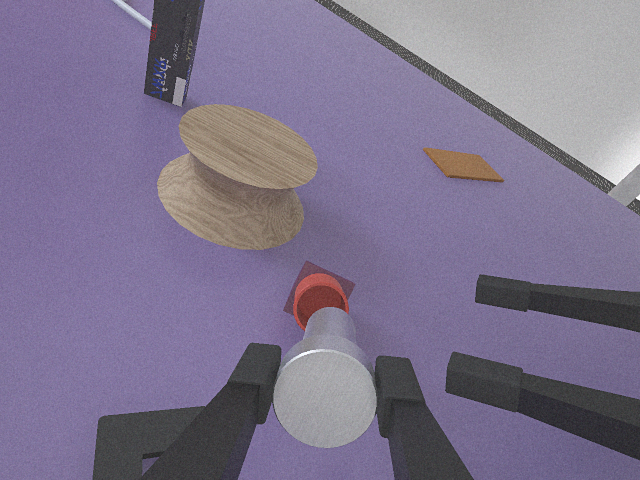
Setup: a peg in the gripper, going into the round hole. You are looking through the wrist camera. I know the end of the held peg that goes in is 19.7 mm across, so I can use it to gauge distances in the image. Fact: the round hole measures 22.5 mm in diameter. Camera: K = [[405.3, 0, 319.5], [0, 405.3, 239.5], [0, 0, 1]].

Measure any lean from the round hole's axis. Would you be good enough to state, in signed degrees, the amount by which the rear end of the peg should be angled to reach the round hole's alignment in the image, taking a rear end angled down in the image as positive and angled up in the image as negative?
-4°
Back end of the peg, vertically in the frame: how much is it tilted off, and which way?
4°, down
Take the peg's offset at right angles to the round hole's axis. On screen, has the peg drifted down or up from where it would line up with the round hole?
Down
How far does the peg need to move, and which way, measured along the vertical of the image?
2.5 mm toward the top
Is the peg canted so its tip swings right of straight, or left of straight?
Right
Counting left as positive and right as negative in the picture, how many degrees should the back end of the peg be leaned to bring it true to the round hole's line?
-6°
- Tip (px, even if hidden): x=330, y=328
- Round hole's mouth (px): x=321, y=309
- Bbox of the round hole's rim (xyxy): [296, 285, 345, 333]
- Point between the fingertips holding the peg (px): x=327, y=368
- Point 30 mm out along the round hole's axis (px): x=324, y=328
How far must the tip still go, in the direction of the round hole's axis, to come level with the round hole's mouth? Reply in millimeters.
Can't tell exactly when looking along the axis: about 10 to 30 mm. A look from the side would settle it.
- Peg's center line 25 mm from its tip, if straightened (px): x=335, y=350
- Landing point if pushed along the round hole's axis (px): x=327, y=314
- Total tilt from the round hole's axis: 7°
